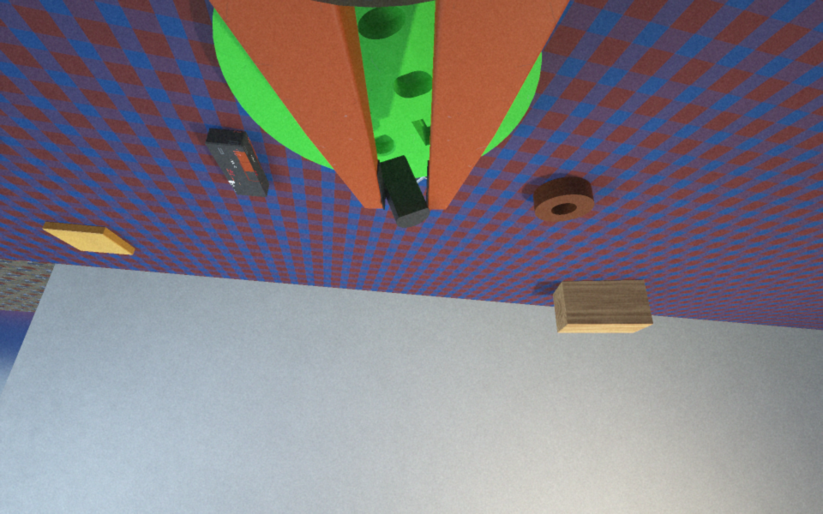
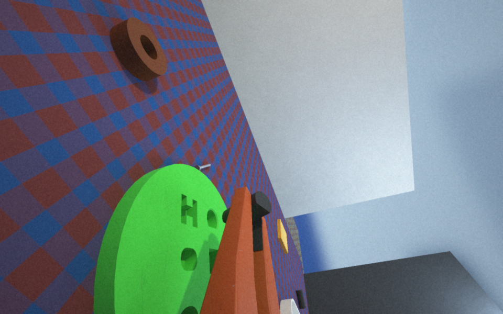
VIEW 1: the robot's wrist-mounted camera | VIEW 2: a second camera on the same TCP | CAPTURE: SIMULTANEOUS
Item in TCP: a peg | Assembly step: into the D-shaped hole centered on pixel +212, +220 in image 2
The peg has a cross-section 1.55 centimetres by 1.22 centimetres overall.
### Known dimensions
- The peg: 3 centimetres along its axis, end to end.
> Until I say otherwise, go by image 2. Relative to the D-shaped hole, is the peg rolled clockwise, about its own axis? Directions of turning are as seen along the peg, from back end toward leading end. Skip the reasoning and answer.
Yes

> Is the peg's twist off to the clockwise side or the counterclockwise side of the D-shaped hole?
clockwise

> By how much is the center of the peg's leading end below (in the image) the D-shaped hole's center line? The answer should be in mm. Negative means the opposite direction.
2.7

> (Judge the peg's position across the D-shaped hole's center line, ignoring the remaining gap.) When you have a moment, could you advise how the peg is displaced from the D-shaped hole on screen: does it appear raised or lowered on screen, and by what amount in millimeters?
Lowered, 2.7 mm

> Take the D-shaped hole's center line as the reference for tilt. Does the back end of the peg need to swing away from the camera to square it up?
Yes

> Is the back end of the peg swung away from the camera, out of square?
No

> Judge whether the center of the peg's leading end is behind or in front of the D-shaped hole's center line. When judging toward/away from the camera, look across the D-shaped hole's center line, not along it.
In front

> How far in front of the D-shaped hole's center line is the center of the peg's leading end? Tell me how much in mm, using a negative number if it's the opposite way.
12.7

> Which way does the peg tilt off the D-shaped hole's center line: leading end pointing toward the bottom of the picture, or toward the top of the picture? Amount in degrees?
Down, 12 deg

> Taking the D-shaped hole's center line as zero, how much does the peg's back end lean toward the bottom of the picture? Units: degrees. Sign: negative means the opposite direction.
-12
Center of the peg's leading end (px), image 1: [391, 165]
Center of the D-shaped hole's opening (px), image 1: [377, 145]
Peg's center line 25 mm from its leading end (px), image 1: [409, 209]
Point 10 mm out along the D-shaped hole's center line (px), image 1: [376, 161]
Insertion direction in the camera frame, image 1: [0.03, -0.93, 0.37]
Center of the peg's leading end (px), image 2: [230, 220]
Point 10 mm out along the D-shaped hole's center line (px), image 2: [224, 217]
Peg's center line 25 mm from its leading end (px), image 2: [258, 205]
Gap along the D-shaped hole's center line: 19.2 mm
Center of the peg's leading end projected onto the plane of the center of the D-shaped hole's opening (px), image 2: [205, 226]
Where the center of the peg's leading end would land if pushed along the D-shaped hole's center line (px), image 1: [393, 131]

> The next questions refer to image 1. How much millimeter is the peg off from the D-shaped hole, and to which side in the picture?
7.0 mm to the right

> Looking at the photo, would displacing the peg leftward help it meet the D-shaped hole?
Yes
